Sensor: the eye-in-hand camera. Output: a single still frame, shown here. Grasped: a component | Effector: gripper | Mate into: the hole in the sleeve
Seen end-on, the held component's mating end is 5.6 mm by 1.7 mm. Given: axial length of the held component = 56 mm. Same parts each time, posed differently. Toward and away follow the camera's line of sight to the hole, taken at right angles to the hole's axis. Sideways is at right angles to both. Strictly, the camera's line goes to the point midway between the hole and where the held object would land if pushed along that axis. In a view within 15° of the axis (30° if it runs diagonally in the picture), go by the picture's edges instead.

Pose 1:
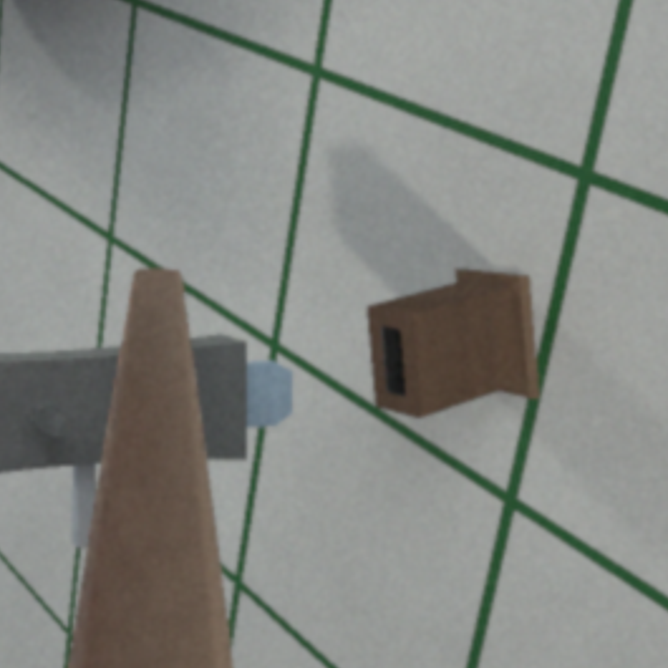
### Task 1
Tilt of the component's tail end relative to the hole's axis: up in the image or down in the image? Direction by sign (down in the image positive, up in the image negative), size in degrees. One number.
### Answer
-11
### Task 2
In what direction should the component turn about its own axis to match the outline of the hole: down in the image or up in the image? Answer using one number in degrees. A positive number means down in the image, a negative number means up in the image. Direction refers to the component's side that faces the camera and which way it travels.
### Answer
3
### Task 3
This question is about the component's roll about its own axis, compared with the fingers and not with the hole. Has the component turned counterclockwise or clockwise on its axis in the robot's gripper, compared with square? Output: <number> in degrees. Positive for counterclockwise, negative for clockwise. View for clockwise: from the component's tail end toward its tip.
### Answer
15
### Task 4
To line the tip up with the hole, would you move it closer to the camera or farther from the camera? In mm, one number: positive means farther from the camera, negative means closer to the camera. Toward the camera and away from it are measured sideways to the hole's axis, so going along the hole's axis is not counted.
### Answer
-1
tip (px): [288, 391]
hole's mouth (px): [393, 361]
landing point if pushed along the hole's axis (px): [385, 362]

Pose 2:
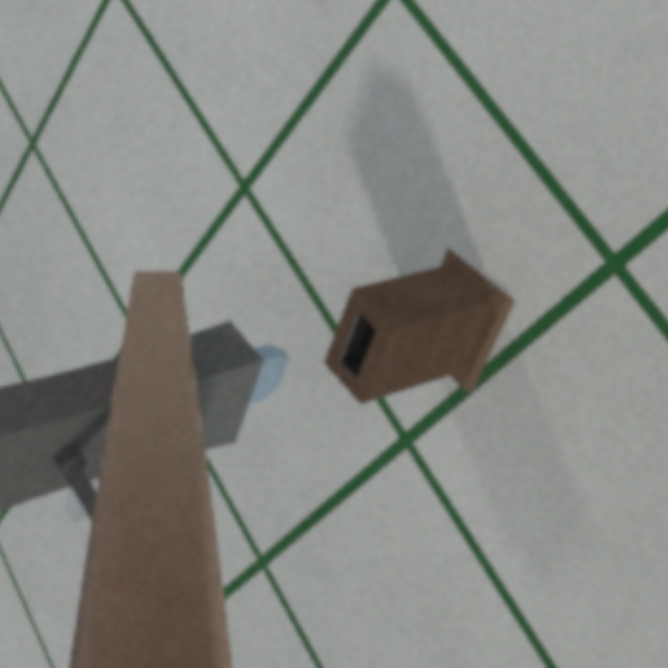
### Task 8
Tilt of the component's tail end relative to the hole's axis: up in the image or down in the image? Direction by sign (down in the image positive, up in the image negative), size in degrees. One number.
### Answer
0
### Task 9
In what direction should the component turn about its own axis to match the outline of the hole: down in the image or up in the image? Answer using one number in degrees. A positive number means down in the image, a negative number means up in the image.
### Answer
0
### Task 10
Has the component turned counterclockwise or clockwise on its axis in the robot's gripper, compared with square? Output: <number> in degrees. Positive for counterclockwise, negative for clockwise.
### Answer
-21
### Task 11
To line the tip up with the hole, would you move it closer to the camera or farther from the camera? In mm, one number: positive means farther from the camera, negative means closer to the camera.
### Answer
0
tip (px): [280, 368]
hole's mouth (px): [357, 346]
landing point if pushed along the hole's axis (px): [358, 346]

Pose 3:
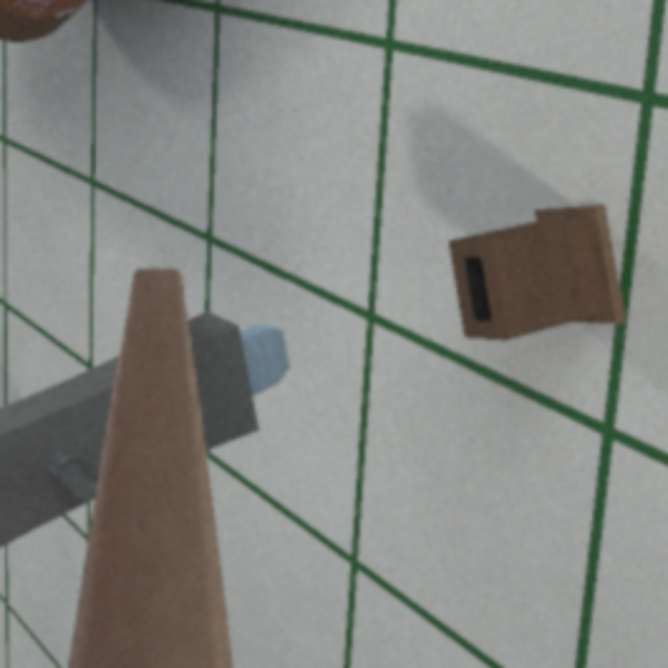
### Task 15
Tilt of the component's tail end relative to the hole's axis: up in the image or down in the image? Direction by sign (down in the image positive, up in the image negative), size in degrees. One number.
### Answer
9
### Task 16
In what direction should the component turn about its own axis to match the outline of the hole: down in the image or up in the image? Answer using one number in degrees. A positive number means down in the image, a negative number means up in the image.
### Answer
-13
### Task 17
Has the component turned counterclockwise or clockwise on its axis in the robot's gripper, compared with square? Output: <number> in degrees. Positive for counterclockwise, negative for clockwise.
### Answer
5
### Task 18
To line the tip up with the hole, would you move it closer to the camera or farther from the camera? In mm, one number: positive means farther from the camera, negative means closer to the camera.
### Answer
-2
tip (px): [282, 347]
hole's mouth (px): [477, 289]
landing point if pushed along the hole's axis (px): [468, 299]

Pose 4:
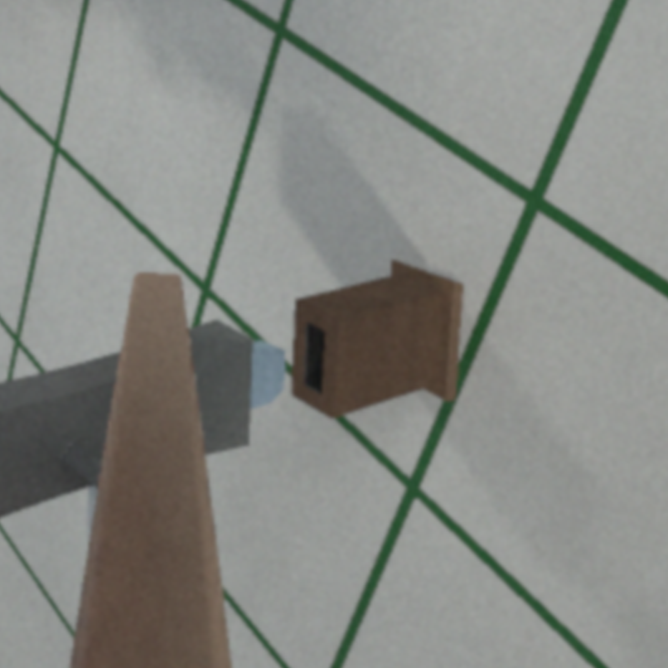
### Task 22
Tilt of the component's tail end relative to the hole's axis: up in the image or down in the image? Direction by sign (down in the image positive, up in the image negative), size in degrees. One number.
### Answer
0
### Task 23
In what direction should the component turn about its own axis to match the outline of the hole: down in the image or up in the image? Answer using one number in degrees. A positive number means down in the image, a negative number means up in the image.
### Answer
0
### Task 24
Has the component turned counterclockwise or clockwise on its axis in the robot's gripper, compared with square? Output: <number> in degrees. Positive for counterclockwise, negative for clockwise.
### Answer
0
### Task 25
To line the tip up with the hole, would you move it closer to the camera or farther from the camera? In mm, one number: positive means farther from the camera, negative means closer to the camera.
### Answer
0
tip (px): [280, 367]
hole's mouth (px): [314, 358]
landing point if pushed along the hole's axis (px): [314, 358]

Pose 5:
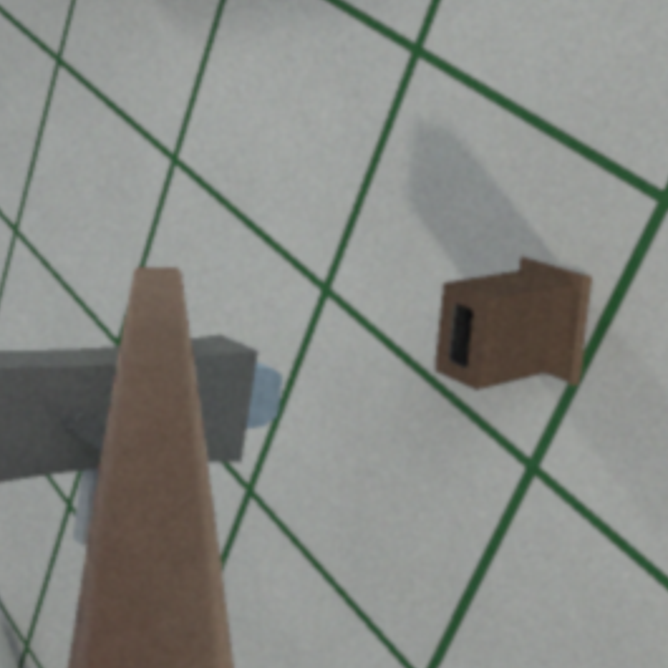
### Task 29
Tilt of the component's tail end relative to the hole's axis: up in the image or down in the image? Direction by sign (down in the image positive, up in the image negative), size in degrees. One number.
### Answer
-6
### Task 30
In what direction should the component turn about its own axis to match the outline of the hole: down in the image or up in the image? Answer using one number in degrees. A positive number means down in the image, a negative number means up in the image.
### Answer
2
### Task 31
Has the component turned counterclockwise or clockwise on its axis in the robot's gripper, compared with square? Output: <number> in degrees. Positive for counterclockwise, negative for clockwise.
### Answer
4
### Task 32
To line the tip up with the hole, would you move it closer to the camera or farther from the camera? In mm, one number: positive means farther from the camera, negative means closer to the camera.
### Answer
-1
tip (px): [275, 393]
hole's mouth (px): [460, 335]
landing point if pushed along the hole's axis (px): [459, 353]

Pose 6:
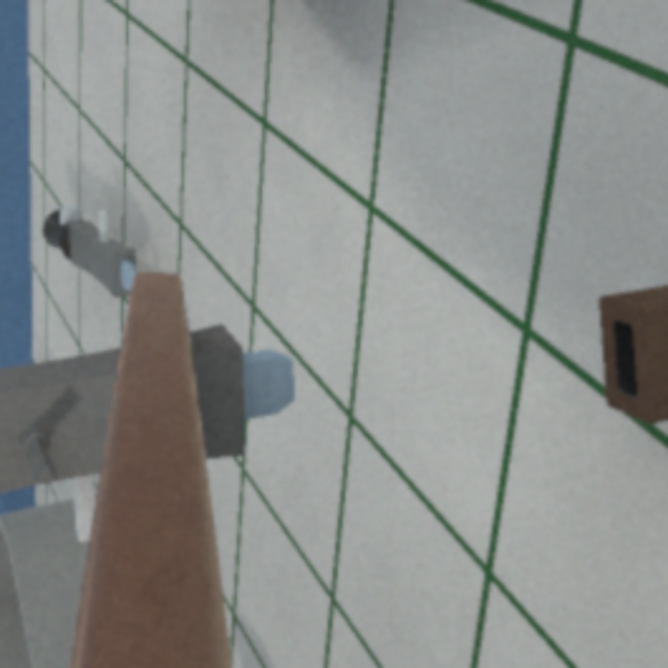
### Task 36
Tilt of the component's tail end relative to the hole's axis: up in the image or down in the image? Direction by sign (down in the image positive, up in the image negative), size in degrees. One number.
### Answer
0
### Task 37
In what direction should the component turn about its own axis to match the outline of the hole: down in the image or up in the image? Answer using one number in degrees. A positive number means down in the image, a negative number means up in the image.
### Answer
-11
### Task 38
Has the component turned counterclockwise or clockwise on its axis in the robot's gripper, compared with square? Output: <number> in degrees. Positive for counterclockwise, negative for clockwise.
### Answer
0
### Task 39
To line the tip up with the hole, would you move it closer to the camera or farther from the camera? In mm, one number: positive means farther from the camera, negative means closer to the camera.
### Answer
-10
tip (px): [291, 378]
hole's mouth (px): [625, 358]
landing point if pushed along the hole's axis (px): [553, 332]

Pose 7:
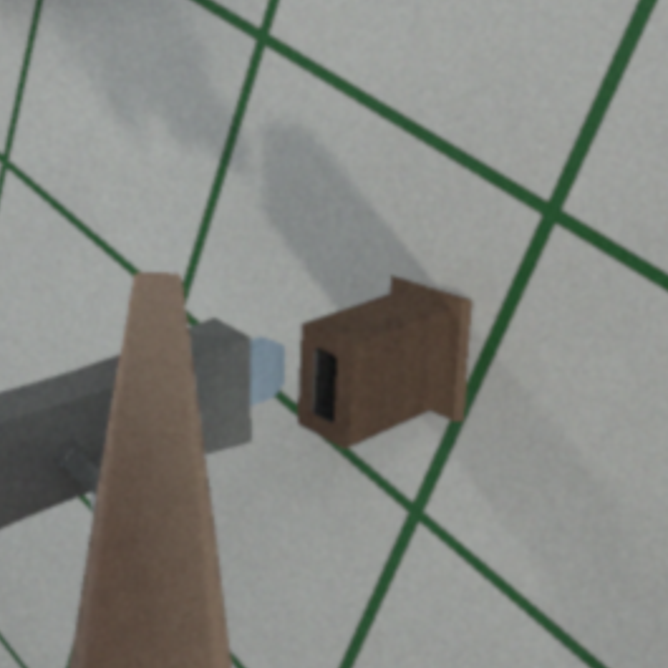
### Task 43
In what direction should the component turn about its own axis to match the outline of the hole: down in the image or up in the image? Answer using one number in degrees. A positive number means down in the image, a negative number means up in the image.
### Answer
0
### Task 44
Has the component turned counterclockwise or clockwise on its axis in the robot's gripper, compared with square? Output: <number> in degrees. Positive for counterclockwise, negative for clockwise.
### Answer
0
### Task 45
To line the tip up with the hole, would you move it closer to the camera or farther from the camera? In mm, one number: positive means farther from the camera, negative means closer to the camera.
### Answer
-4
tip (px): [280, 362]
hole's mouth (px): [324, 385]
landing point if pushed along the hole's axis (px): [283, 361]

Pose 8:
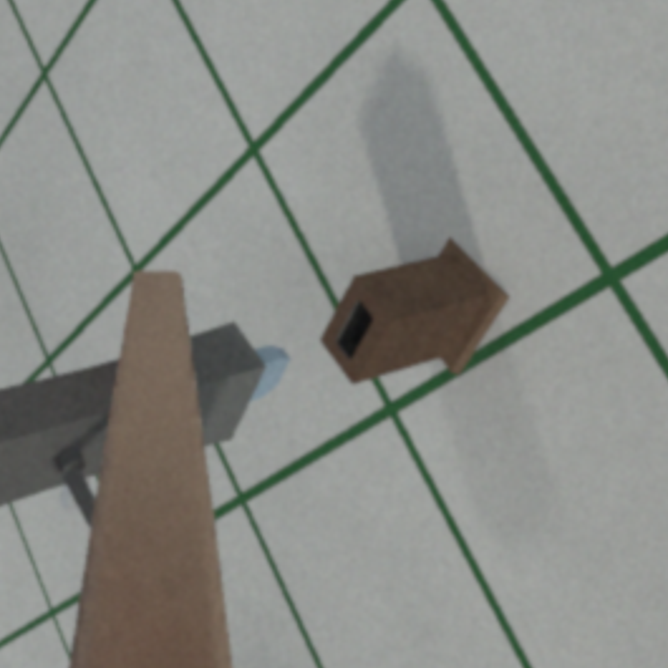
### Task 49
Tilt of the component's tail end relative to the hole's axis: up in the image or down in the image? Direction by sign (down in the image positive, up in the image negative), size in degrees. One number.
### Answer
0
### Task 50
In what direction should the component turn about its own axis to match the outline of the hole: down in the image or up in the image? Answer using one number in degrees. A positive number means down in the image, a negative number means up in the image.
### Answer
1
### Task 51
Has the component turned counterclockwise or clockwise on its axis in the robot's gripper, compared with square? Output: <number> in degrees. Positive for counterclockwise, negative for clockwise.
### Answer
-27
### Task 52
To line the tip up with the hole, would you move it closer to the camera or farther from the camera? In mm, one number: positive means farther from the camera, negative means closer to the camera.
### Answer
3
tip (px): [280, 367]
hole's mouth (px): [354, 330]
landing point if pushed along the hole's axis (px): [378, 340]
